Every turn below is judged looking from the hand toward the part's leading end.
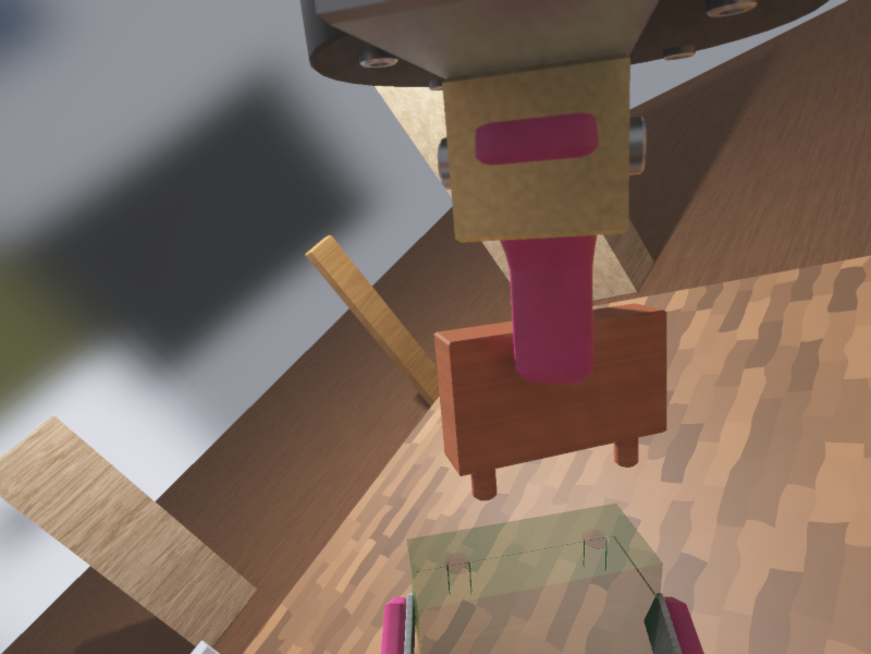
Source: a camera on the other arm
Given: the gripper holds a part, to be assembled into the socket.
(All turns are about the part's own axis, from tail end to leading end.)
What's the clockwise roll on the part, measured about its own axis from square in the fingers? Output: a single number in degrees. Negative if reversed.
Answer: -31
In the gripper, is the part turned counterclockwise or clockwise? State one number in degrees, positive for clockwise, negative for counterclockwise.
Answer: -31
